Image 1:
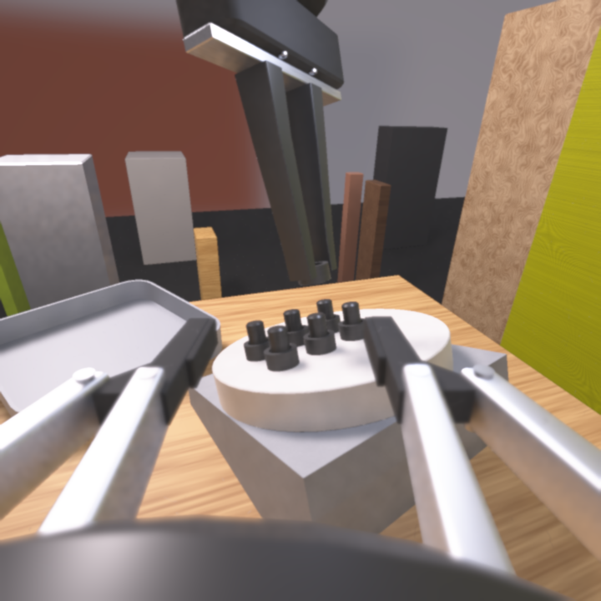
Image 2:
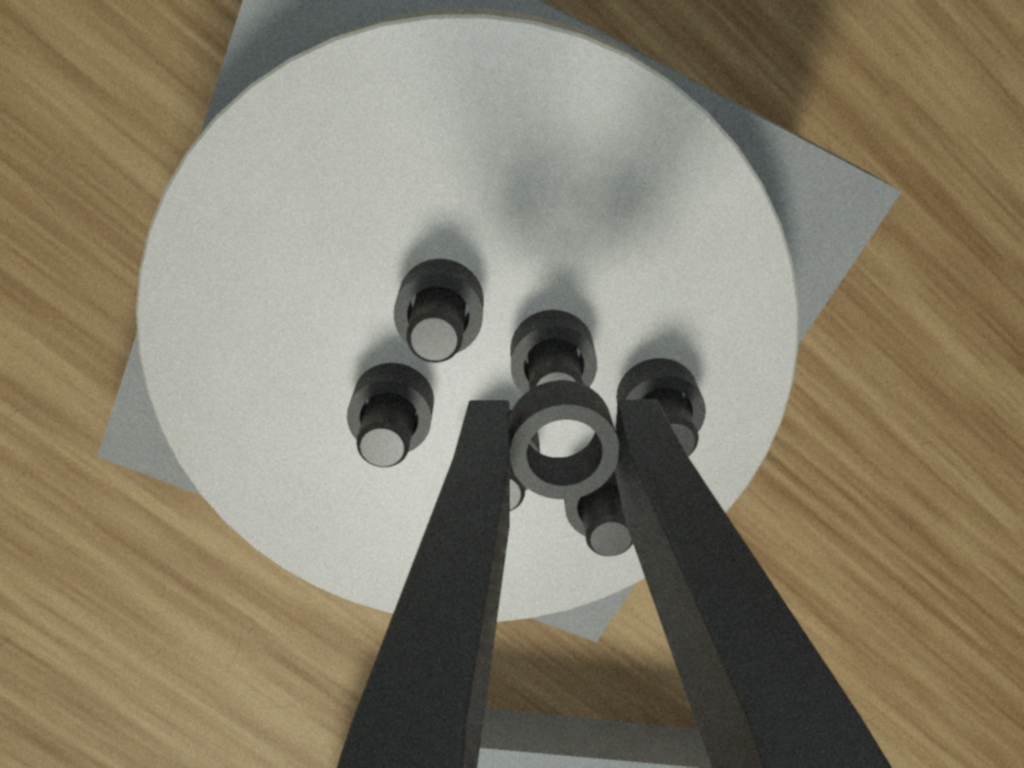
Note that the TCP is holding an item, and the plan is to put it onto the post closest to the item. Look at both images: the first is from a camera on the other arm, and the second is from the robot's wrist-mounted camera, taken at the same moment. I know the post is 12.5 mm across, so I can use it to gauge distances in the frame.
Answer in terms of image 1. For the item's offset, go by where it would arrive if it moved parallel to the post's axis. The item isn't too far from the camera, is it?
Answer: No, it isn't.

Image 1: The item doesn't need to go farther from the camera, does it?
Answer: Yes, it does.

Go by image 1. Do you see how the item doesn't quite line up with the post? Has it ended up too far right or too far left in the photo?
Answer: It's ended up too far right.
